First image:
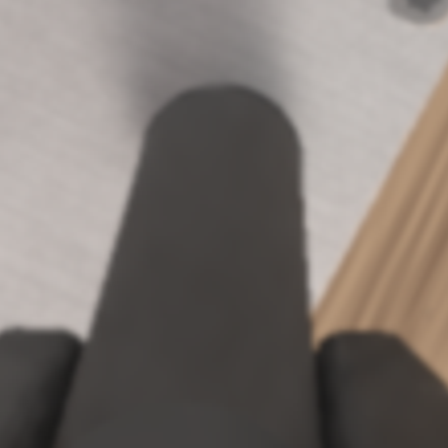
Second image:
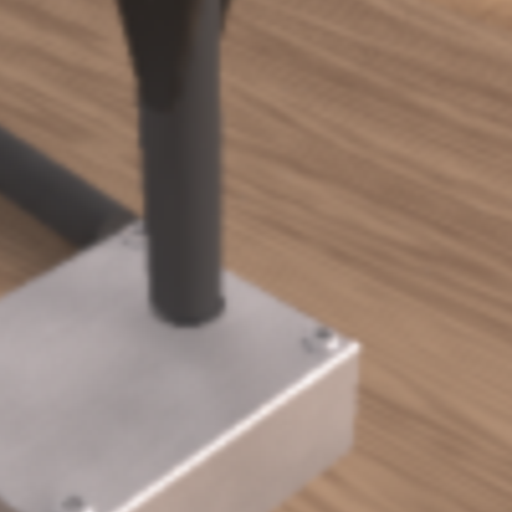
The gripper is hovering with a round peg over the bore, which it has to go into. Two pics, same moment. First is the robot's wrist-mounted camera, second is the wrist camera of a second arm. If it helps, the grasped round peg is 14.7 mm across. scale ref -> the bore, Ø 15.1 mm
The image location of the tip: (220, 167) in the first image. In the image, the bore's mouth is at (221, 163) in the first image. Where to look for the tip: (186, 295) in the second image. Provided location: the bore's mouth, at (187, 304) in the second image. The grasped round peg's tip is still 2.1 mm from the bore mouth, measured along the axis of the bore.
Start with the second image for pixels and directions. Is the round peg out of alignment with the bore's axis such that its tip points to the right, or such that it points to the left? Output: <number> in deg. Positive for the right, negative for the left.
0
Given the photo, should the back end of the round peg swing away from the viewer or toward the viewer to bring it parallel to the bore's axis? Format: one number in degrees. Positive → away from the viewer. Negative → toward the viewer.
0
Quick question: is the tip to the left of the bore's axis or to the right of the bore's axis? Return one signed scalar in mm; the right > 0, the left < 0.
-0.1
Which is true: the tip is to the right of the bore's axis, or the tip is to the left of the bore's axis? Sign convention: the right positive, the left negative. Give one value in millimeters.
-0.1
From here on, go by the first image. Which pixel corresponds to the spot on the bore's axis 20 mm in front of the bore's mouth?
(214, 229)
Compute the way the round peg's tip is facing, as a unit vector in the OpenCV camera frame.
[-0.02, -0.21, 0.98]
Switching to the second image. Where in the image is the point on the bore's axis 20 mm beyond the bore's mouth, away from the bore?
(184, 217)
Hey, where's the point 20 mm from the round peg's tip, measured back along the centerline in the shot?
(183, 207)
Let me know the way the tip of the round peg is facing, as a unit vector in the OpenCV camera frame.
[-0.04, 0.69, 0.72]
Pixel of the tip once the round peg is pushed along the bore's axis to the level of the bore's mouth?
(186, 304)
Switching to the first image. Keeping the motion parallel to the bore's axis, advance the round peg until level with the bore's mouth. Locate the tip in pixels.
(221, 161)
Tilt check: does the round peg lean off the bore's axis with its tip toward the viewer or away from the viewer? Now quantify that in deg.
0 degrees
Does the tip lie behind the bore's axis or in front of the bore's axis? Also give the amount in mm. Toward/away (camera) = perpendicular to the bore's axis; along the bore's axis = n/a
0.1 mm in front
